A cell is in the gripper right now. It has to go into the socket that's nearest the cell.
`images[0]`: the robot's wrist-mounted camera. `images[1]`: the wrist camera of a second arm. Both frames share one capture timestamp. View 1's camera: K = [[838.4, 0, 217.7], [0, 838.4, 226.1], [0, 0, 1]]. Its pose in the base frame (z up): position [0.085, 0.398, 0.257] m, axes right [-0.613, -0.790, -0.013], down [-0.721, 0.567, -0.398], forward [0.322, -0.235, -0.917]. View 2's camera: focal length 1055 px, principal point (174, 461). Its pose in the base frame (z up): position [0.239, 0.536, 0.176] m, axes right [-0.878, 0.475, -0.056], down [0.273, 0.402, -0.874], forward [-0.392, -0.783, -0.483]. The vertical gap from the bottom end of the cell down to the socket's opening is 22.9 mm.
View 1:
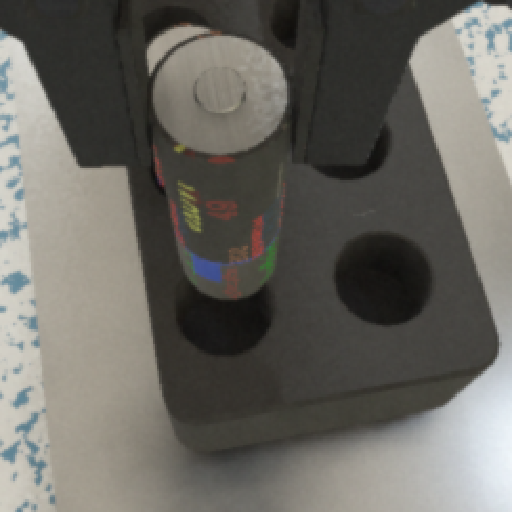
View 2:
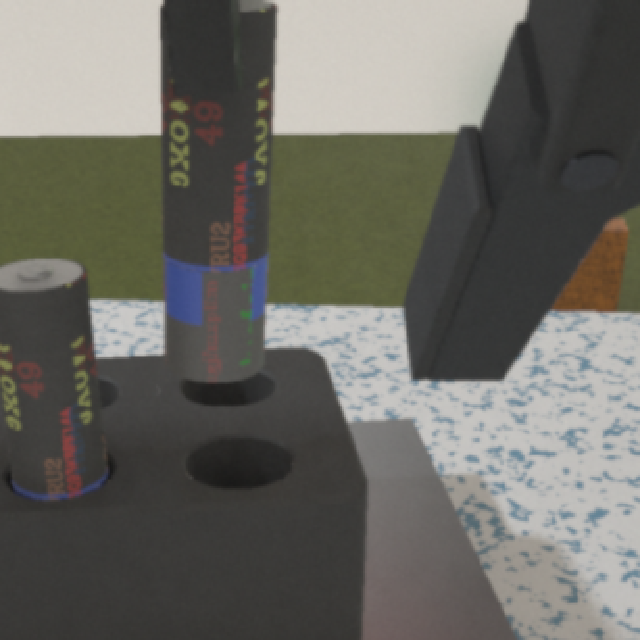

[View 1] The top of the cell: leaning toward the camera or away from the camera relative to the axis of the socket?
Toward
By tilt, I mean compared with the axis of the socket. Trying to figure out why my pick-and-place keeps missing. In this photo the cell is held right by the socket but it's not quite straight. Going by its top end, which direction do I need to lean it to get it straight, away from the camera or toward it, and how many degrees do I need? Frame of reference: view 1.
Away from the camera, 2.9°
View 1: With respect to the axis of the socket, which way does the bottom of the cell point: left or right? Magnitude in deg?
Right, 1.0°
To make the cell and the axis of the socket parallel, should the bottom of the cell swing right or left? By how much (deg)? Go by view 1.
Left, 1.0°
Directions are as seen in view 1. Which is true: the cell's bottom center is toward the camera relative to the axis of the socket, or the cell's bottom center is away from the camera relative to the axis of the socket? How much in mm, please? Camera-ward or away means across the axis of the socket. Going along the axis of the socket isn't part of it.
Away, 4.7 mm
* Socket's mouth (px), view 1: (224, 306)
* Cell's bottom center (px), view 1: (228, 253)
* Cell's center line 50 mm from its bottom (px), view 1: (223, 154)
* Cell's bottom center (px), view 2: (214, 362)
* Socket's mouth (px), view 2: (239, 460)
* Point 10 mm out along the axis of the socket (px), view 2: (237, 419)
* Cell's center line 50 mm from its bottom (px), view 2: (217, 119)
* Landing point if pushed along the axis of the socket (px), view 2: (218, 457)
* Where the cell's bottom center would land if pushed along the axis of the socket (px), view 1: (228, 288)
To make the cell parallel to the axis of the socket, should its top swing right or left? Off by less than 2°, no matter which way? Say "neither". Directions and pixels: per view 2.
Left
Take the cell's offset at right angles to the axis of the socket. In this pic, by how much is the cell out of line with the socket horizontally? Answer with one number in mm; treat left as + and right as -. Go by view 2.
+4.5 mm
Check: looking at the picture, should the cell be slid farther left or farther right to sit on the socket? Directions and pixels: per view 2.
Farther right
